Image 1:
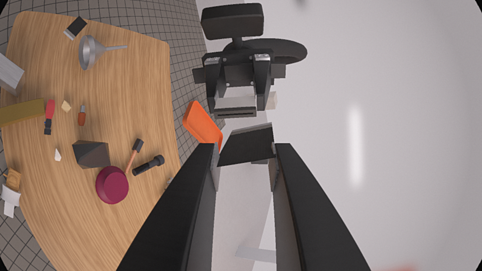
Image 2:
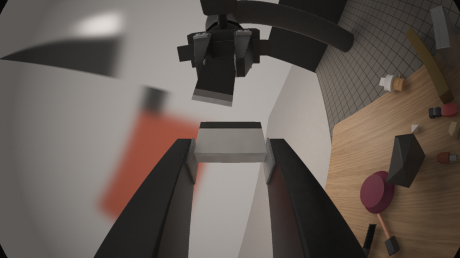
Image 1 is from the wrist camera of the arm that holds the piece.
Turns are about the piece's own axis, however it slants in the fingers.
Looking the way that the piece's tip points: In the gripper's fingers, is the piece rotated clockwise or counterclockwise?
Counterclockwise
